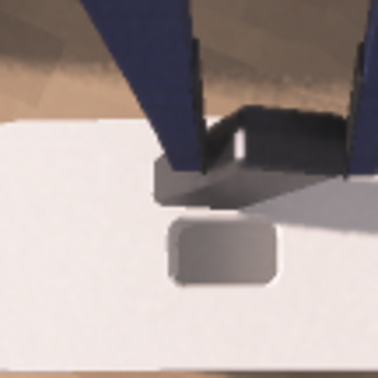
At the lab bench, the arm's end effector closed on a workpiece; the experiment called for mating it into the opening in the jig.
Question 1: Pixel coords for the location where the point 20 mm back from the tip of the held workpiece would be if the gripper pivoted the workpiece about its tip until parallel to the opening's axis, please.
(187, 167)
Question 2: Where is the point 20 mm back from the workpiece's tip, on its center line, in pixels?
(236, 166)
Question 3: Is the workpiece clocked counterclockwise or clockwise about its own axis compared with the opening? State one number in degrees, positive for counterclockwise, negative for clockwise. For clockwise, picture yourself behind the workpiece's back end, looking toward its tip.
-3
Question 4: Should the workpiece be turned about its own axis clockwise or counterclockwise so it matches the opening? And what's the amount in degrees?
3° counterclockwise
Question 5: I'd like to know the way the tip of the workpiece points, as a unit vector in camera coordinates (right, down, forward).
[-0.28, 0.13, 0.95]
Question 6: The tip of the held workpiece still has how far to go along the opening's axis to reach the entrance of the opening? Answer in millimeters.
Unclear when looking along the axis: probably 0 to 11 mm. A side view would settle it.
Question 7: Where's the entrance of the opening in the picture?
(224, 251)
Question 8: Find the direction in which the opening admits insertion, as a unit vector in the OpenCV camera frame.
[0.07, 0.12, 0.99]
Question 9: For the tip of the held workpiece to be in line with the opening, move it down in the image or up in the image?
Down
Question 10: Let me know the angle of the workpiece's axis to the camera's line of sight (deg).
18
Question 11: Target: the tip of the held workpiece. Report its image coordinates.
(197, 183)
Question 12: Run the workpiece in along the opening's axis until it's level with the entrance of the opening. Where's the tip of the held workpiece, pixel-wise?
(199, 187)
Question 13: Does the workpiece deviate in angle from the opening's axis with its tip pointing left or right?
Left
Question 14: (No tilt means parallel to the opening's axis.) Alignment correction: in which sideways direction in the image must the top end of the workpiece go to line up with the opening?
Left
